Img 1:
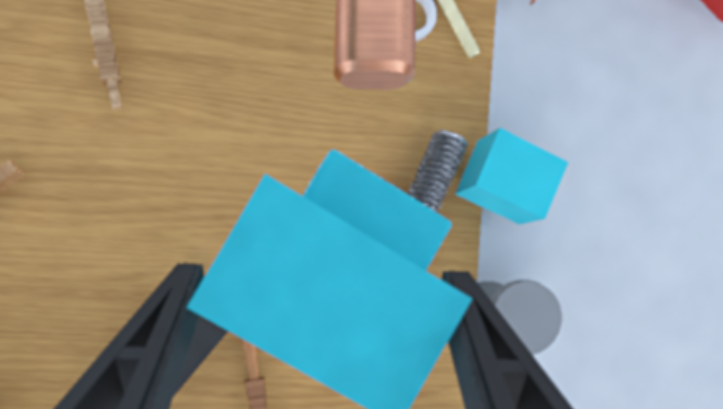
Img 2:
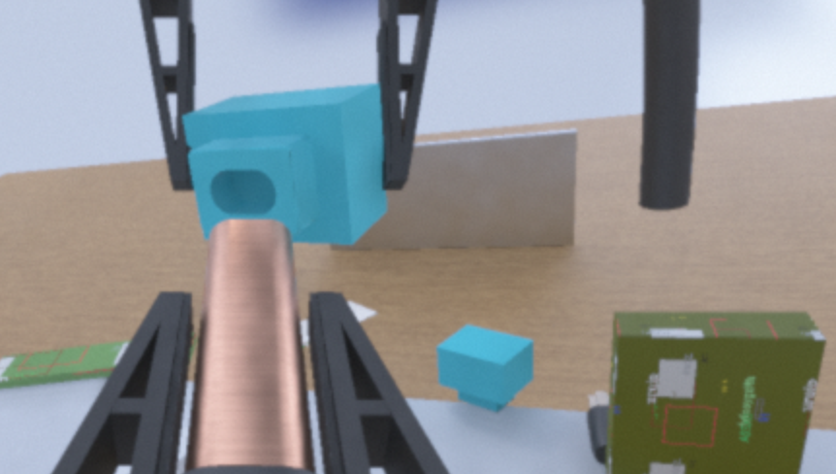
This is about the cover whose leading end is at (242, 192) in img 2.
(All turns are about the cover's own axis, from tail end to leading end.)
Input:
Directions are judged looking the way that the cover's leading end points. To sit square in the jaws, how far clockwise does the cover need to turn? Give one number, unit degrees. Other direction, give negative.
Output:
-9
